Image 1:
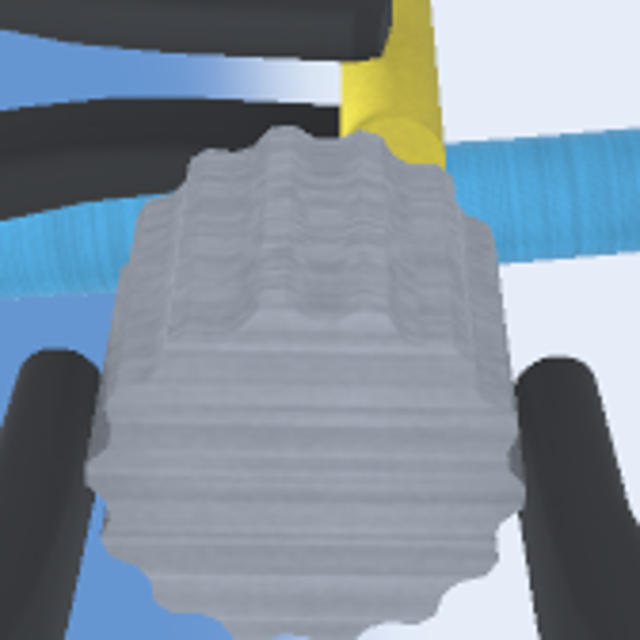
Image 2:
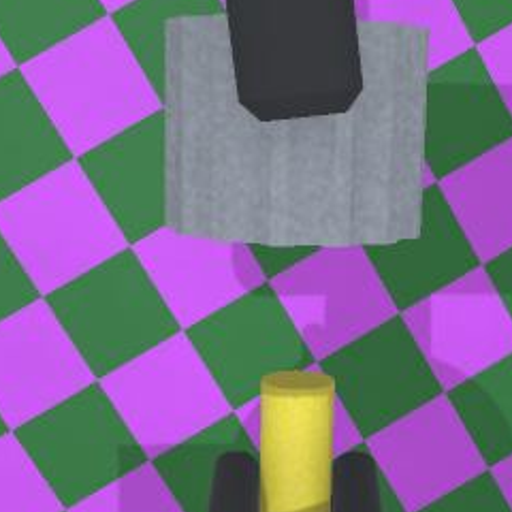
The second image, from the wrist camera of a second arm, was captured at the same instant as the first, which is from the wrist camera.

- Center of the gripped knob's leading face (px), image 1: (311, 289)
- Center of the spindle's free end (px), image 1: (393, 163)
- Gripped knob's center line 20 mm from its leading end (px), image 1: (307, 469)
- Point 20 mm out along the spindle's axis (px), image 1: (400, 306)
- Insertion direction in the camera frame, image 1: [-0.03, -0.49, 0.87]
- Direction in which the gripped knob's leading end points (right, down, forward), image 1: [-0.03, -0.49, 0.87]
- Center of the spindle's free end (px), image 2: (298, 379)
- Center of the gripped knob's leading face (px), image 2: (294, 229)
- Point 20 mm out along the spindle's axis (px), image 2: (302, 211)
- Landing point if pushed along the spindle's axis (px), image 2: (291, 394)
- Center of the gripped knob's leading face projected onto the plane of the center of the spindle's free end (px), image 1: (314, 157)

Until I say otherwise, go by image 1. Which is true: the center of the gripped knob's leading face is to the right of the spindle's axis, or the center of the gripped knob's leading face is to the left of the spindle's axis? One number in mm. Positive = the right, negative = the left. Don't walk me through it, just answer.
-6

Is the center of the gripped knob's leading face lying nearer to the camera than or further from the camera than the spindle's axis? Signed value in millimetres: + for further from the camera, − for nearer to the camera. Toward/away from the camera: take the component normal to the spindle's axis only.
-1

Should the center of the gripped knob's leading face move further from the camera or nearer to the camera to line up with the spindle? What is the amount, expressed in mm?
Further, 1 mm
